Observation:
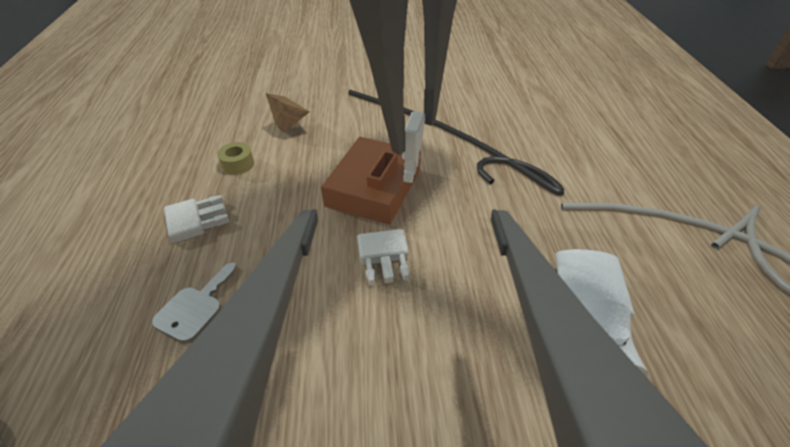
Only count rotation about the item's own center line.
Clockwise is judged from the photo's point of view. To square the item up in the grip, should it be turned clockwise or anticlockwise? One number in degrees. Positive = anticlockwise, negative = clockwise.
-22
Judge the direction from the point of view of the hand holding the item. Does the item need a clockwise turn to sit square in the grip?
yes
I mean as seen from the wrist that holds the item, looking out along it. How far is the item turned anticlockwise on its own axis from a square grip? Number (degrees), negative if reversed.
22
